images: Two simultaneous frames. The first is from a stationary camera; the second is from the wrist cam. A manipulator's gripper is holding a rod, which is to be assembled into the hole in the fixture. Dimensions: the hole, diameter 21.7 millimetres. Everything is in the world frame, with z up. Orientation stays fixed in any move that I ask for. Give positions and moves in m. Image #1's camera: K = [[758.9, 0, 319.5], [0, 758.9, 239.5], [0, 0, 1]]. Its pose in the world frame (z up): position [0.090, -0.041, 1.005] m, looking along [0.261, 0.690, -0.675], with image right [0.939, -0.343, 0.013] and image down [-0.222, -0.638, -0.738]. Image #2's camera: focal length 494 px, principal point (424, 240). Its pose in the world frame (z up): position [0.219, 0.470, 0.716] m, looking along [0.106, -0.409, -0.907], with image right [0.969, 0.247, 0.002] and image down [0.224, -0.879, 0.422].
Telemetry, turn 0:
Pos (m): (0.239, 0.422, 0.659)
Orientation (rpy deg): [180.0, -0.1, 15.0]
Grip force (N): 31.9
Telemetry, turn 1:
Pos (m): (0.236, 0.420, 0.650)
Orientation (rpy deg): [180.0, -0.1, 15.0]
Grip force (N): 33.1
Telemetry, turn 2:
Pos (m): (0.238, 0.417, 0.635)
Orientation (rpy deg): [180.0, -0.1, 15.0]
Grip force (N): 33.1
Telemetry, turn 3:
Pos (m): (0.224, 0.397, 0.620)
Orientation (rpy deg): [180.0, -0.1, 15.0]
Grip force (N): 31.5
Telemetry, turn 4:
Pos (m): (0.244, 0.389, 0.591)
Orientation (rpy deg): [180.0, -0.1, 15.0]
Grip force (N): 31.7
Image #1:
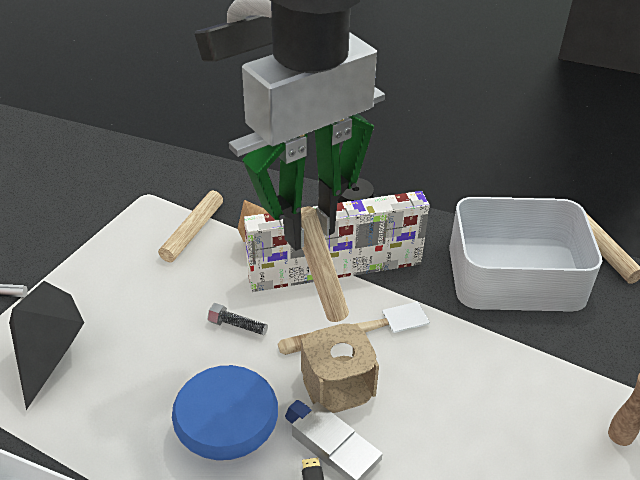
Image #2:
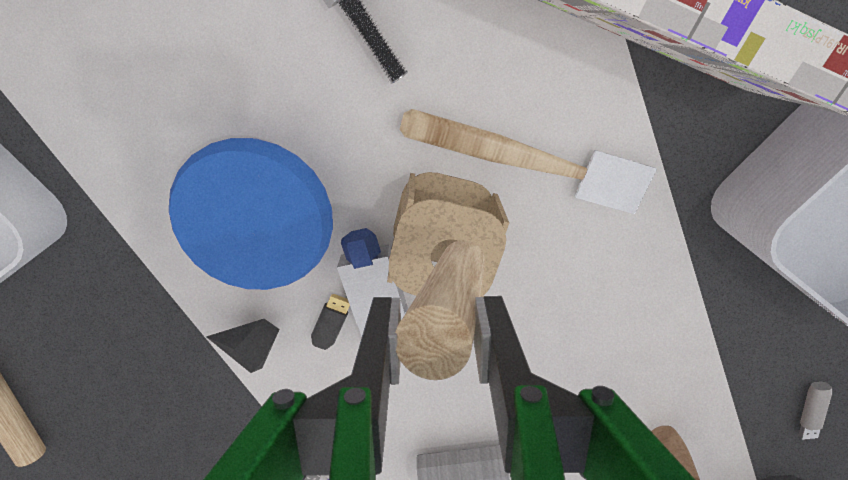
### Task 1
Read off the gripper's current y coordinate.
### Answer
0.389

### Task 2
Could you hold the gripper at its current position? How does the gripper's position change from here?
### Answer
(0.000, 0.000, 0.000)

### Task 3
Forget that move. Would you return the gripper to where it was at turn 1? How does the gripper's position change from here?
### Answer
(-0.008, 0.031, 0.059)
